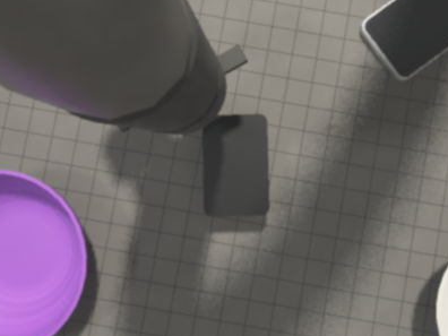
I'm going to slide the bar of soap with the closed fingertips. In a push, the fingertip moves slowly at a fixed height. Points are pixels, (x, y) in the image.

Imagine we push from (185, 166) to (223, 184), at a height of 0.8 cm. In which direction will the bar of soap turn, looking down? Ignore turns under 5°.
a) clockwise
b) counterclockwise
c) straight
b
